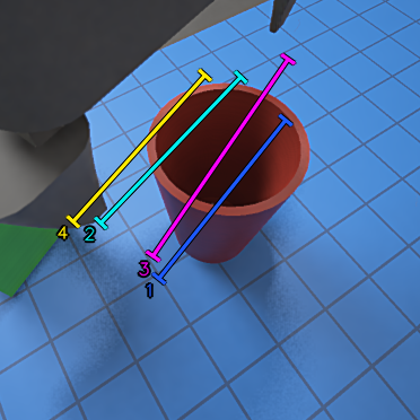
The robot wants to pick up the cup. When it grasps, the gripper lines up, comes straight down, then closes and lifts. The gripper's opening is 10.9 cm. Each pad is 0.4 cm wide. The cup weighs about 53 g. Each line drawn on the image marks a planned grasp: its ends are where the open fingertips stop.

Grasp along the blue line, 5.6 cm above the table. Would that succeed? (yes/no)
yes
